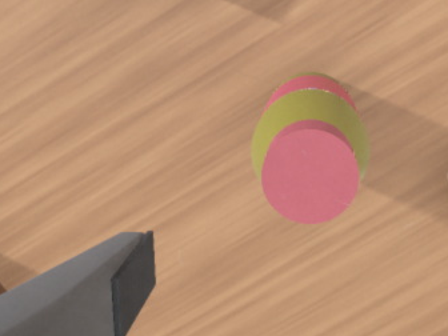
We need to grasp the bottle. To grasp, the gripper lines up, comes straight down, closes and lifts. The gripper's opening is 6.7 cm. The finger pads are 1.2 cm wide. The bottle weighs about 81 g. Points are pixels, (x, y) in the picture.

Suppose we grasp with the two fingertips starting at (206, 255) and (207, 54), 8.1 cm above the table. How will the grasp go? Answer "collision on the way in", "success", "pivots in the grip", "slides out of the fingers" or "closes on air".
closes on air
